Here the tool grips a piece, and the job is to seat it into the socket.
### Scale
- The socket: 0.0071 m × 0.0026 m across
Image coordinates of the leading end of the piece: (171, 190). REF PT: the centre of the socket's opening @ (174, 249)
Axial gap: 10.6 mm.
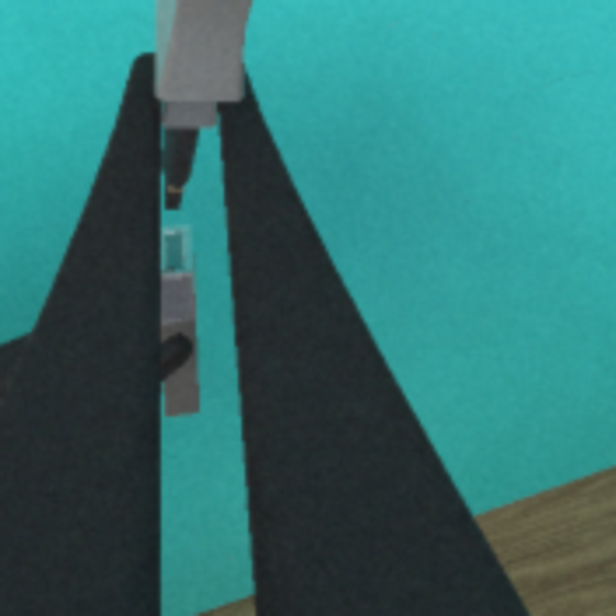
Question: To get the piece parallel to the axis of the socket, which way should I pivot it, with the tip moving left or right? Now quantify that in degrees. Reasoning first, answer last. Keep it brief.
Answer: Tip at (171, 190)
30 mm back along its center line: (189, 86)
If it were straight, that would be at (163, 36)
The difference has a component of 22.5 px right
At about 7.51 px/mm, that's 22.5 / 7.51 = 3.0 mm
Its back end leans asin(3.0 / 30) = 6° that way, so its tip points left
Answer: right, 6°
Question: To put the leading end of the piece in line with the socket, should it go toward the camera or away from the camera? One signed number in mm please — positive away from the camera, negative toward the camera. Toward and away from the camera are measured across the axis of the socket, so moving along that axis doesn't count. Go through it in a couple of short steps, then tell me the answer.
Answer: Tip at (171, 190), socket at (174, 249)
Gap along the axis ≈ 10.6 mm
Pushed straight in, it lands at (174, 236)
Its miss has a component of 12.7 px away from the camera
Scale that way ≈ 4.9 px/mm
Offset = 12.7 / 4.9 = 2.6 mm
Answer: -2.6
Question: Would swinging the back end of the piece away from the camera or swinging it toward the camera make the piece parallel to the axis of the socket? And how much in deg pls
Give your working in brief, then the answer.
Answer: If it were straight, the piece would be seen about 44° from end-on
It's seen about 27° from end-on
Its back end leans 44 - 27 = 17° toward the camera, so its tip points away from the camera
Answer: away, 17°
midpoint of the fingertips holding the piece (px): (187, 61)
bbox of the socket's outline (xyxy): [165, 231, 183, 268]
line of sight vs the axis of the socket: 41°
